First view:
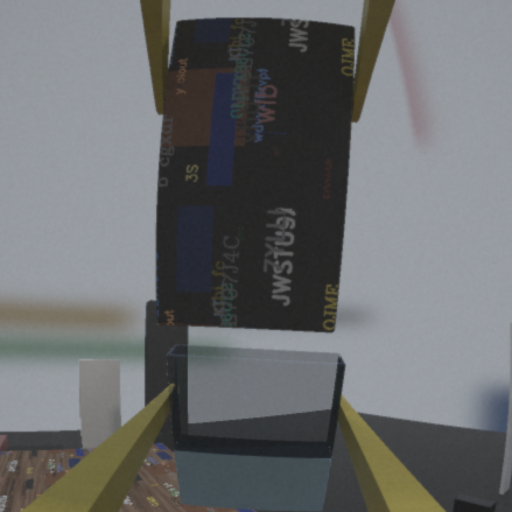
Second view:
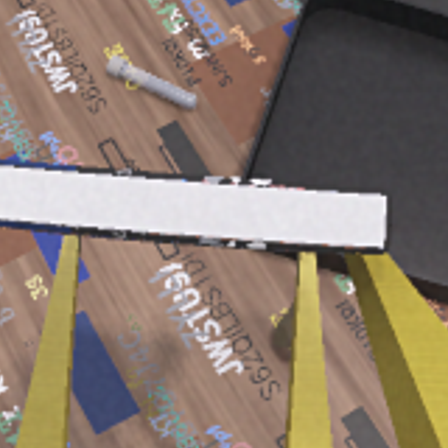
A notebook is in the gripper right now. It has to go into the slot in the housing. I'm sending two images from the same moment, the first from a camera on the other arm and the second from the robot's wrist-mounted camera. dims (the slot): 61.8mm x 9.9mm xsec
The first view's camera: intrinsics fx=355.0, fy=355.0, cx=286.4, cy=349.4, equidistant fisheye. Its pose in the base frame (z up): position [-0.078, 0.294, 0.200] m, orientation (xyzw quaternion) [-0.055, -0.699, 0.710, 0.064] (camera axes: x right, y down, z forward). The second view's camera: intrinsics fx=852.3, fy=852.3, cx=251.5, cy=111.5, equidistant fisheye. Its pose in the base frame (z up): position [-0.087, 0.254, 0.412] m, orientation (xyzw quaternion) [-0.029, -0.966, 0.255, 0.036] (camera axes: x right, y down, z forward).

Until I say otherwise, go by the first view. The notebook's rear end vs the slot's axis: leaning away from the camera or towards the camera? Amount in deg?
0 deg

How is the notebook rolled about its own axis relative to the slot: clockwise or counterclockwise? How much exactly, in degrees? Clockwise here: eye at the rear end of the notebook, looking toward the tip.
0 deg

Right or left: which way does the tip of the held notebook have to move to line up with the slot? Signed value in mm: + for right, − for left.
4.3

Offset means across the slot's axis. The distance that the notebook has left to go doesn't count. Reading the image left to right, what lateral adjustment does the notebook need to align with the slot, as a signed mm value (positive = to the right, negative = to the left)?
+4.3 mm

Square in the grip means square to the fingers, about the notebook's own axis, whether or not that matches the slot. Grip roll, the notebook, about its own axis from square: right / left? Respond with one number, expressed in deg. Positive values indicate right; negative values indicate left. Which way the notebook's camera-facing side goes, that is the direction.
0

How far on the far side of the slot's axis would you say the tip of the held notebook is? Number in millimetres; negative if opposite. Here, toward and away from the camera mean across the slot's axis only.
-4.4

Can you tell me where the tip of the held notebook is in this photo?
(245, 325)

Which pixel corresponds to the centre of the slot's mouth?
(256, 353)

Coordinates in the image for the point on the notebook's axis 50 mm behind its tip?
(252, 176)

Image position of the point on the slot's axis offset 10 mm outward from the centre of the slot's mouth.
(257, 327)

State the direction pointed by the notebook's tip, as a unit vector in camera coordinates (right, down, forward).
[-0.06, 0.94, 0.33]

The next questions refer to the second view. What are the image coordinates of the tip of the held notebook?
(175, 227)

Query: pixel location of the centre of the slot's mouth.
(192, 212)

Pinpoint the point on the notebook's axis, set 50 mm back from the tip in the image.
(170, 220)

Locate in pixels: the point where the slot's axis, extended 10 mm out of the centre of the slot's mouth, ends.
(192, 210)

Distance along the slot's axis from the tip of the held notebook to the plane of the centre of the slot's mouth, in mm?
11.7 mm

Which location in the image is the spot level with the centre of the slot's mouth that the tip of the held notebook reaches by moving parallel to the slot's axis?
(176, 228)

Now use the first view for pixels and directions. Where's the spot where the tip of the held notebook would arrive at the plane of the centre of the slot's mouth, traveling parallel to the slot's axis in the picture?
(244, 357)

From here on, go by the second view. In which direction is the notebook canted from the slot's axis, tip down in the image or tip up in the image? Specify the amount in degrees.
0 deg

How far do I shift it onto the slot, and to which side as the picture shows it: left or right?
4.4 mm to the right

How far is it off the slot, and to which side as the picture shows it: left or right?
4.4 mm to the left
